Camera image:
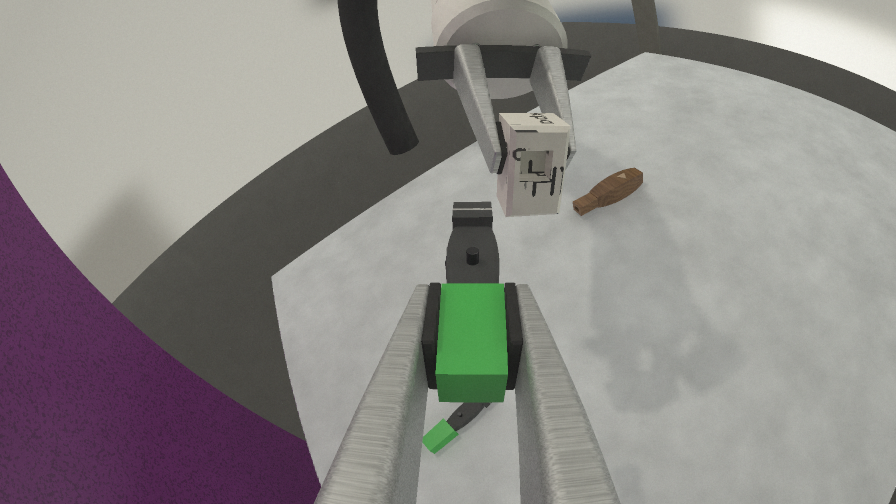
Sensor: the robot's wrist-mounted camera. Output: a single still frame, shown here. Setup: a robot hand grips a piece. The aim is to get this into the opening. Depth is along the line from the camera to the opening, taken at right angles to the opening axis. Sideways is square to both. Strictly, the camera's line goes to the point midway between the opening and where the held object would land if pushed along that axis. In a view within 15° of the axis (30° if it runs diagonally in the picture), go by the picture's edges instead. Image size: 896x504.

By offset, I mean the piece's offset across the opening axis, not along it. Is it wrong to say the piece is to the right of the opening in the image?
Yes
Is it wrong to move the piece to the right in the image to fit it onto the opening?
No
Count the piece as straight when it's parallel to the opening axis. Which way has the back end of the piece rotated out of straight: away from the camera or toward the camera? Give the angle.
Toward the camera, 6°
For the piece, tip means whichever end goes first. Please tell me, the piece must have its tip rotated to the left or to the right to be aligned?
To the left.
